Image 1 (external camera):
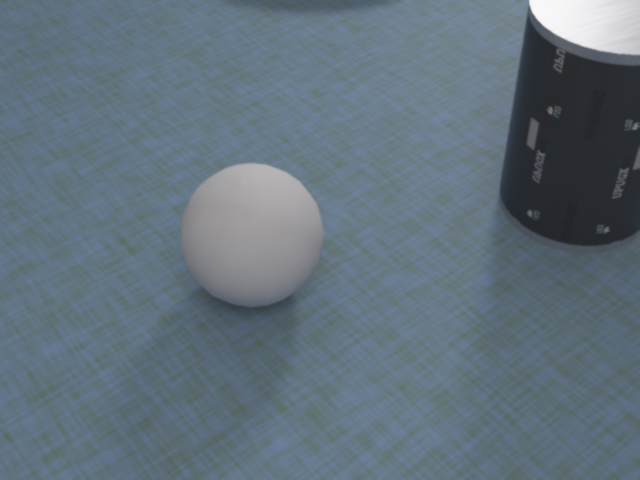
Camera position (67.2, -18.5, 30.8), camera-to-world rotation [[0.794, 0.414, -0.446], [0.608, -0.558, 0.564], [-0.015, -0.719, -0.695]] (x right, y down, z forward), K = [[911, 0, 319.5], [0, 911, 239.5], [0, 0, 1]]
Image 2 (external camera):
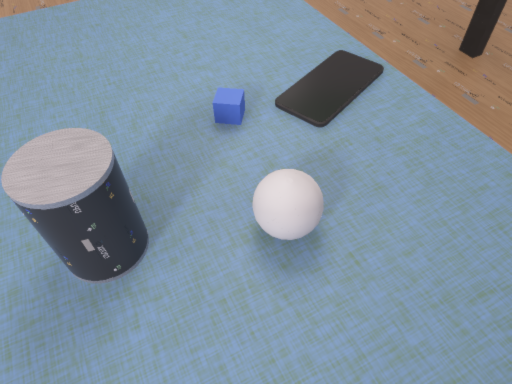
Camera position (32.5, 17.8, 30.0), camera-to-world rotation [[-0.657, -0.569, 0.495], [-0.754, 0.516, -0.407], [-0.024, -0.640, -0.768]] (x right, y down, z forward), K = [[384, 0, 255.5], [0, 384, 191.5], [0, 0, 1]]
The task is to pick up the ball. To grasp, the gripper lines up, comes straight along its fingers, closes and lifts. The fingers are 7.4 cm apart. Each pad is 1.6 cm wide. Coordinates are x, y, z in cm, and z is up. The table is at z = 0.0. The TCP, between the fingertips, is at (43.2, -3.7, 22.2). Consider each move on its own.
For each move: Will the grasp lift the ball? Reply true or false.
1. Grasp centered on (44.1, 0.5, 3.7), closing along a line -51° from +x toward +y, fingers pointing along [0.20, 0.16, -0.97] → false
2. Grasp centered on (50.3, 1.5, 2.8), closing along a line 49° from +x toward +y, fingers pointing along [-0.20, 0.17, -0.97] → false
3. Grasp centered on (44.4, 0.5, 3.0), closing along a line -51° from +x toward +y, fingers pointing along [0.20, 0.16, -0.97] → false
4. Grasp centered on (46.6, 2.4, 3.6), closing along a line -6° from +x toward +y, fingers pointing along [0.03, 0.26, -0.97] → true
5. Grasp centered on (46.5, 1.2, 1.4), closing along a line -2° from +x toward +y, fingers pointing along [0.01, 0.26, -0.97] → true
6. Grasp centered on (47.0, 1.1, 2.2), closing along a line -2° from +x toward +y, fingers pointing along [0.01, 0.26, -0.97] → true
